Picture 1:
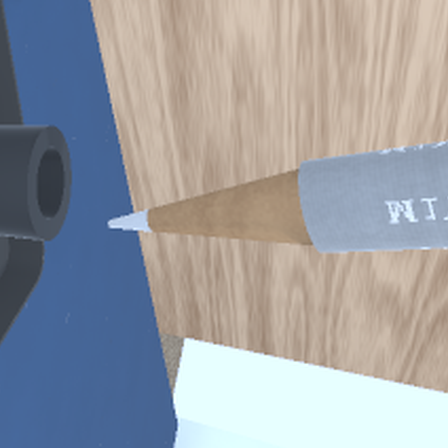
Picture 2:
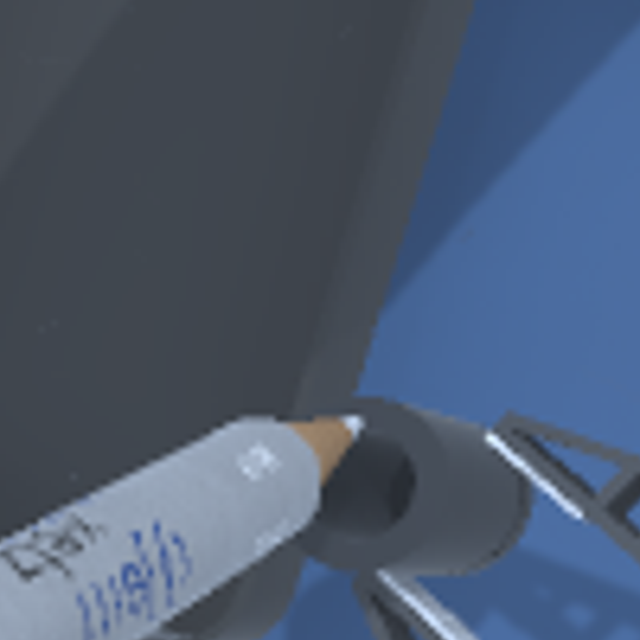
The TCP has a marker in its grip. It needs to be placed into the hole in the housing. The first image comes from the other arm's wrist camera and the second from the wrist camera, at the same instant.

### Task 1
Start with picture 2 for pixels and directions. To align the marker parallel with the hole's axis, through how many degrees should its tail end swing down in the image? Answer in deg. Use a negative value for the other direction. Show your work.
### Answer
Leading end at (357, 422)
50 mm back along its center line: (212, 508)
If it were straight, that would be at (205, 386)
The difference has a component of 119.0 px down in the image
At about 9.13 px/mm, that's 119.0 / 9.13 = 13.0 mm
Its tail end leans asin(13.0 / 50) = 15° that way, so its leading end points up in the image
=> -15
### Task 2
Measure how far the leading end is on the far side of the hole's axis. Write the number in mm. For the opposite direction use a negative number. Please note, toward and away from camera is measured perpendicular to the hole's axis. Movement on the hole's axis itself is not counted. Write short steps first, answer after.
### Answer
Picture 2: leading end at (357, 422), hole at (359, 484)
Picture 1: leading end at (110, 223), hole at (51, 183)
Let g be the gap along the axis, d the offset away from picture 2's camera, and s the offset downward in picture 2
s ≈ -8.1 mm
In picture 2 it looks 1.9 mm out along the axis: 0.33 g + 0.94 d + 0.05 s = 1.9
In picture 1 it looks 12.2 mm out along the axis: 0.93 g + 0.31 d - 0.2 s = 12.2
Solving: g = 12.0 mm, d = -1.7 mm
=> -1.7
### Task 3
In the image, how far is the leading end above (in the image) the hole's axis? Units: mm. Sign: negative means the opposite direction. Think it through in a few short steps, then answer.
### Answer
Leading end at (357, 422), hole at (359, 484)
Gap along the axis ≈ 11.9 mm
Pushed straight in, it lands at (385, 429)
Its miss has a component of 59.4 px up in the image
Scale that way ≈ 7.28 px/mm
Offset = 59.4 / 7.28 = 8.2 mm
=> 8.2
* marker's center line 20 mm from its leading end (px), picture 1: (212, 215)
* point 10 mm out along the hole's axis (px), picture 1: (97, 185)
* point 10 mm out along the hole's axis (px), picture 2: (335, 481)
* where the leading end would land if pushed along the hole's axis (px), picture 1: (54, 218)
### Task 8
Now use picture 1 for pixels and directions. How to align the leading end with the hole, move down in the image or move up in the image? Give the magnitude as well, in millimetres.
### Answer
7.6 mm up
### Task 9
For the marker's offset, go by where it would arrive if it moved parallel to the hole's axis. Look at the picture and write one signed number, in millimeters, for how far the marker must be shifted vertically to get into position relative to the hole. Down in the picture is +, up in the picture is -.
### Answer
-7.6 mm
